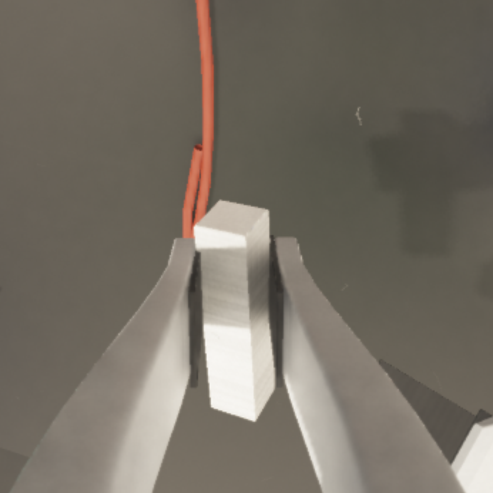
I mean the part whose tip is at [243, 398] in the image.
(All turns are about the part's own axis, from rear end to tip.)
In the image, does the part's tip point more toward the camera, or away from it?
Away

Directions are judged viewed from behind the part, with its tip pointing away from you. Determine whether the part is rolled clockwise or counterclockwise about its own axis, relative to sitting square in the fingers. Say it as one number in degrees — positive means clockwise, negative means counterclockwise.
26

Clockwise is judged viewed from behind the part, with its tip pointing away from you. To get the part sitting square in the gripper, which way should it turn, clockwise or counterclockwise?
Counterclockwise

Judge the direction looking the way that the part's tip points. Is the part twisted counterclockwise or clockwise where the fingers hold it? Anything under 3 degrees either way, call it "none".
Clockwise
